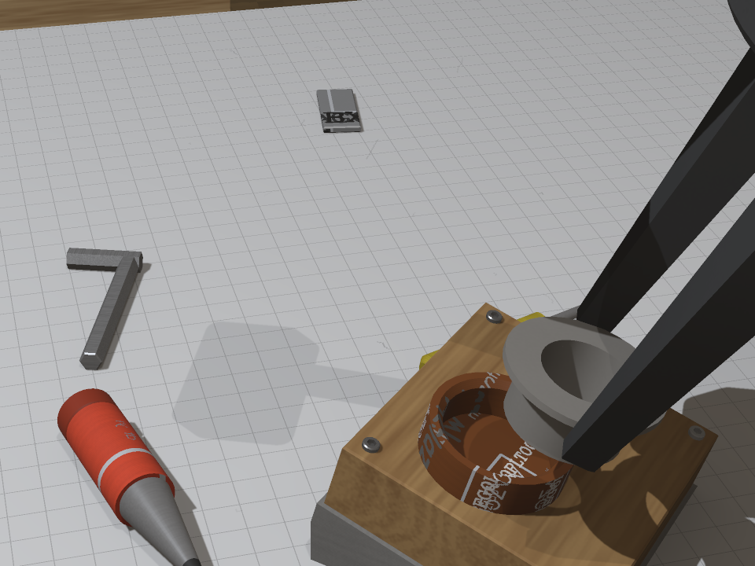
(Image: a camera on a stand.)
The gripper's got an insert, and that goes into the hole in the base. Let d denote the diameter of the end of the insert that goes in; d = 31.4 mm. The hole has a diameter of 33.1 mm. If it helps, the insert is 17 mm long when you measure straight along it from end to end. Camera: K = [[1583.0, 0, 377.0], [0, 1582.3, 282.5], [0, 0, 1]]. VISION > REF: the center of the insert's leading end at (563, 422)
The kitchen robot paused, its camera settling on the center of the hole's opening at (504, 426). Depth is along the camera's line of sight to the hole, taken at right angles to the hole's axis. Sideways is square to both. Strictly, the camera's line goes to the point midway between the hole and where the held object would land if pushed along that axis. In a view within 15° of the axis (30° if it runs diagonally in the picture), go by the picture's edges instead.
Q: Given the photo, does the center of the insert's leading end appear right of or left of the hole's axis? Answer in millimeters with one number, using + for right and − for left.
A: 13
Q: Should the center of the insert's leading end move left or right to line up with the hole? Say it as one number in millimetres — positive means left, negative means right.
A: 13
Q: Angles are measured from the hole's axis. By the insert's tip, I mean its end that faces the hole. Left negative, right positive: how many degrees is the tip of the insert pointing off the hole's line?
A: -2°
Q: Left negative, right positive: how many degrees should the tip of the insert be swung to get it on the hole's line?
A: 2°
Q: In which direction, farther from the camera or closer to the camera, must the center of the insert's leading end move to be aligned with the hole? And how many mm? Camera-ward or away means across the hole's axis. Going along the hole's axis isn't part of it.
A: Farther, 15 mm
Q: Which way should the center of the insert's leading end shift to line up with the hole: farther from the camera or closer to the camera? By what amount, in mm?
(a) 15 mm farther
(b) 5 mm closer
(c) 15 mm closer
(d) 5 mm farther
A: a
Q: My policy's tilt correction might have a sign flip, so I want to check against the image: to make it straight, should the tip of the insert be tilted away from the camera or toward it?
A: The tip should be tilted away from the camera.
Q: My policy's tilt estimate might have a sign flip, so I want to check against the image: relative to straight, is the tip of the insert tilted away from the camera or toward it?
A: The tip is tilted toward the camera.
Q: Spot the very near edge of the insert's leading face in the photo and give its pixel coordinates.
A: (549, 456)
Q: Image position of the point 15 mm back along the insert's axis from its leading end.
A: (585, 376)
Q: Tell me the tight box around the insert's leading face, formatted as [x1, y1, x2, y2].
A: [503, 380, 622, 466]
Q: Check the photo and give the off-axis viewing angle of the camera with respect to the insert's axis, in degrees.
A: 55°
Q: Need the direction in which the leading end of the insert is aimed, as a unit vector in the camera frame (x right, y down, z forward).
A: [-0.29, 0.78, 0.55]
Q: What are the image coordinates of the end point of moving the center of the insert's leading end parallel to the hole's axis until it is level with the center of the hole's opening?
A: (536, 481)
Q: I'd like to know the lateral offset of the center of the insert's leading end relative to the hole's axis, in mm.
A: 20 mm
